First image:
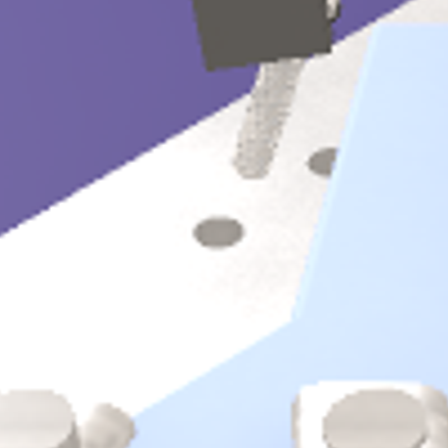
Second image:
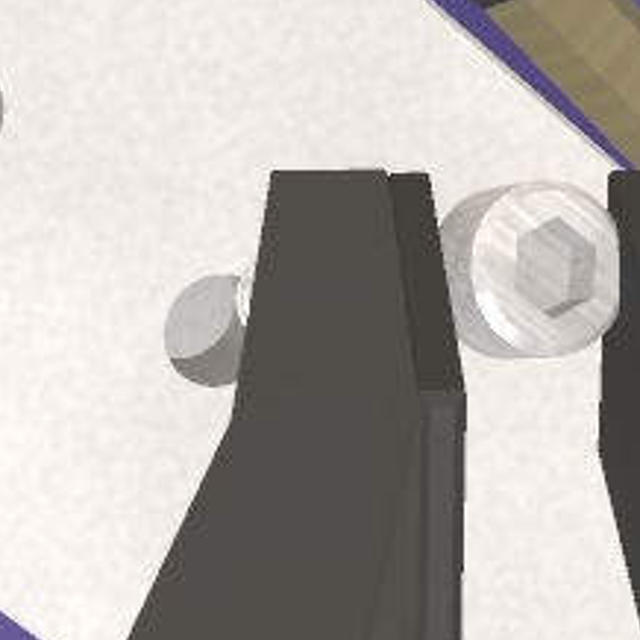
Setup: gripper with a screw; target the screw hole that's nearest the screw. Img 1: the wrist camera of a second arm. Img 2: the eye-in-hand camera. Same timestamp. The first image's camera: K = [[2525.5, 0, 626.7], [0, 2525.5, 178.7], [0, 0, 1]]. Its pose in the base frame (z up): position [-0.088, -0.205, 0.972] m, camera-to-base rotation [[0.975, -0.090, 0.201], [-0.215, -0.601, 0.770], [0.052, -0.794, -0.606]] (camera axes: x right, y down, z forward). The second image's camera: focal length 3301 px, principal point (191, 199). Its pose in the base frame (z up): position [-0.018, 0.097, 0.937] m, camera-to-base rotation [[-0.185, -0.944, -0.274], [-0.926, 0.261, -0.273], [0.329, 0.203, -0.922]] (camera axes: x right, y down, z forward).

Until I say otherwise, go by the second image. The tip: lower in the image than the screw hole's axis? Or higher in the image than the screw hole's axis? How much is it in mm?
Higher, 4.2 mm
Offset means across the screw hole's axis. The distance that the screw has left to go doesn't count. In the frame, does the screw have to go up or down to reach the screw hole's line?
It has to go down in the frame.
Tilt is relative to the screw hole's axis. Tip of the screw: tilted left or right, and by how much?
Left by 4°
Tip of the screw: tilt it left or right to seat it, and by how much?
Right by 4°
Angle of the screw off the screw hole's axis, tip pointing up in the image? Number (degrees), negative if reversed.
-16
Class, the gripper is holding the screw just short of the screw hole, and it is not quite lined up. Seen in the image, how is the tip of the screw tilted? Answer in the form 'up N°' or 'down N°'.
down 16°
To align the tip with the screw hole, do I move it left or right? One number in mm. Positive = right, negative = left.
+0.4
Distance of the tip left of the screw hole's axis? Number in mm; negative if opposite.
+0.4
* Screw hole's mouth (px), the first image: (219, 232)
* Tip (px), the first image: (250, 167)
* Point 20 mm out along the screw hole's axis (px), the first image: (211, 103)
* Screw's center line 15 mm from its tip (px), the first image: (278, 77)
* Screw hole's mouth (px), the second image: (218, 330)
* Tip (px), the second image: (277, 299)
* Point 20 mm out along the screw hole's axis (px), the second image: (355, 427)
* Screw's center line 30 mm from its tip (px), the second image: (554, 267)
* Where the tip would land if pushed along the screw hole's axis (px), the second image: (211, 256)
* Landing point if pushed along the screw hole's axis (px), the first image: (253, 231)
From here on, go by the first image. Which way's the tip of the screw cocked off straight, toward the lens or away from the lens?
Away
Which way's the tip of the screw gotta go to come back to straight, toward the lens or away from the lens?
Toward
